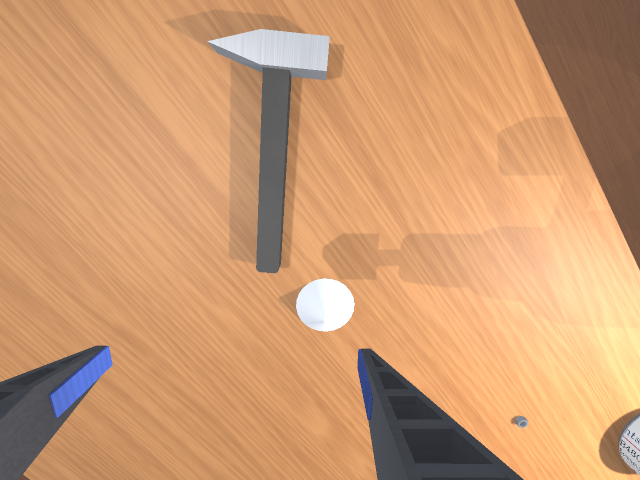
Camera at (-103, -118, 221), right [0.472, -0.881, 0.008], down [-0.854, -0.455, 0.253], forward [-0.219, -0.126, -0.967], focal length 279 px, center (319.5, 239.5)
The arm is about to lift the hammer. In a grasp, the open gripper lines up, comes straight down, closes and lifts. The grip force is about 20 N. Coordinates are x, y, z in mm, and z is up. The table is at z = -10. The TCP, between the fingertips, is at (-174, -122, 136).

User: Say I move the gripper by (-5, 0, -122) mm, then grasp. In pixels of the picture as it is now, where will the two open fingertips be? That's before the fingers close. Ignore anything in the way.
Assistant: (222, 257) and (333, 258)

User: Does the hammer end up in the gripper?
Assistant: No.
